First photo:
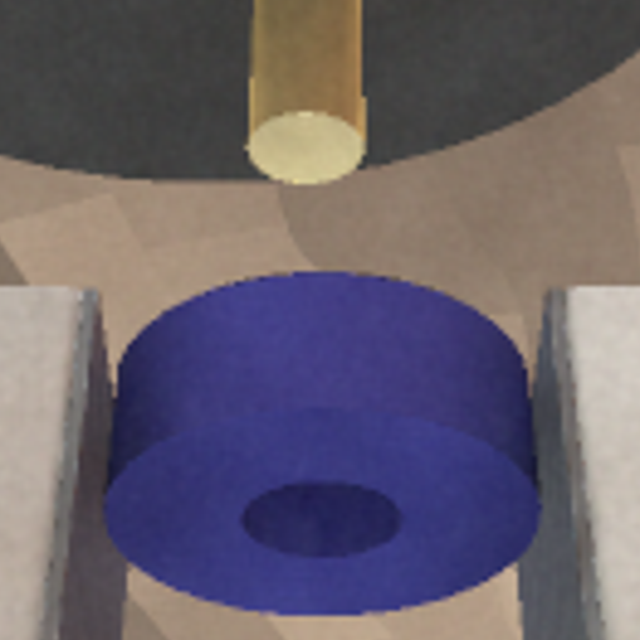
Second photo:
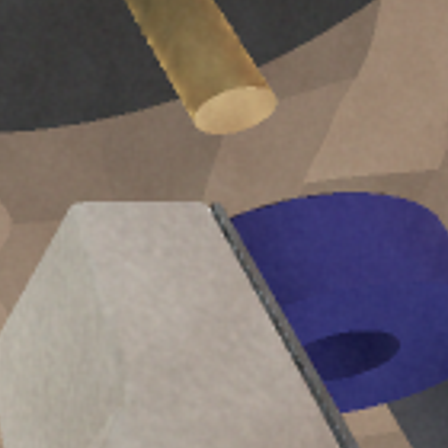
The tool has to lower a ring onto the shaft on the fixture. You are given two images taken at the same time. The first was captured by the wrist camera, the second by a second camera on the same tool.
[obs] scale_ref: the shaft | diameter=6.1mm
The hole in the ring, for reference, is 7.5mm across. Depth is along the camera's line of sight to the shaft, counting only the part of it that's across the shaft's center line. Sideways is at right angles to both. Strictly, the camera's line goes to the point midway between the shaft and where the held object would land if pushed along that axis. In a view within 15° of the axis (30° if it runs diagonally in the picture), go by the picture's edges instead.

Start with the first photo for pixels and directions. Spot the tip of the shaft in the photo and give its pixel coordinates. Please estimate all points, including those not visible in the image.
(305, 148)

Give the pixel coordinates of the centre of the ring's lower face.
(322, 384)

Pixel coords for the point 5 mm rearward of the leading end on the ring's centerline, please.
(322, 480)

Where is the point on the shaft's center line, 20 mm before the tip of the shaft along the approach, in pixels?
(302, 518)

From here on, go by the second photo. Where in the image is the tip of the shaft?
(234, 111)

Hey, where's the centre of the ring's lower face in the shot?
(289, 266)

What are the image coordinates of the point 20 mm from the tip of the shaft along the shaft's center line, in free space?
(382, 355)

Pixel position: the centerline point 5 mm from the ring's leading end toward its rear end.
(325, 330)

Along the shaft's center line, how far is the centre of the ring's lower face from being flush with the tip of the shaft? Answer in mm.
10.8 mm

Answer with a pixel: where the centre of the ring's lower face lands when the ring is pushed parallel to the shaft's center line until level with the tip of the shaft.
(220, 147)

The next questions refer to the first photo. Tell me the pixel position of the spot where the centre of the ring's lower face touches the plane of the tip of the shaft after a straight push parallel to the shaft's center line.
(322, 203)

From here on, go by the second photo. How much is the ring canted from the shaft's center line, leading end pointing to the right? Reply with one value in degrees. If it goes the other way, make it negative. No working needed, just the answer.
0

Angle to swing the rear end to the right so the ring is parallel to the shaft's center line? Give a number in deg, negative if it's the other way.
0

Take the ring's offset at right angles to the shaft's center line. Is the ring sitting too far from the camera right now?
Yes

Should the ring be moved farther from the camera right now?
No
